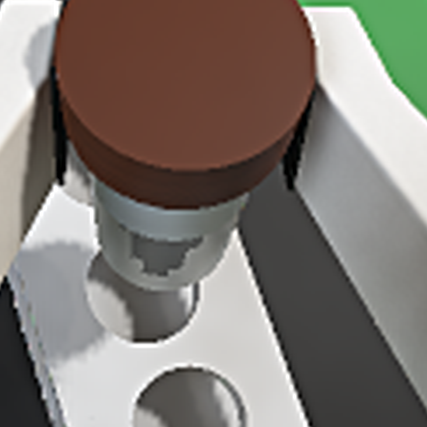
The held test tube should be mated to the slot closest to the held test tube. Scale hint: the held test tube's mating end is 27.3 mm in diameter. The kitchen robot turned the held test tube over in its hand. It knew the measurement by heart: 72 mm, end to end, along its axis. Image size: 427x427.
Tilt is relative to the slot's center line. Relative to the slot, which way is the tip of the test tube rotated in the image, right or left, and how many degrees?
Right, 10.3 degrees

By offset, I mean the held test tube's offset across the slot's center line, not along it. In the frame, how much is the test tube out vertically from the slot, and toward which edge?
6 mm, toward the top edge

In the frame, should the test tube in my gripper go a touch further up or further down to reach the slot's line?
down

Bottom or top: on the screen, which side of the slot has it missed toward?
top

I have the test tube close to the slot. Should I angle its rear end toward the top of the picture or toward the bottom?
Bottom

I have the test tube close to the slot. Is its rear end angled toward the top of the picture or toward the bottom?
Top

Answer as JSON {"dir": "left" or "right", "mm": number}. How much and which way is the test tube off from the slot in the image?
{"dir": "left", "mm": 3}
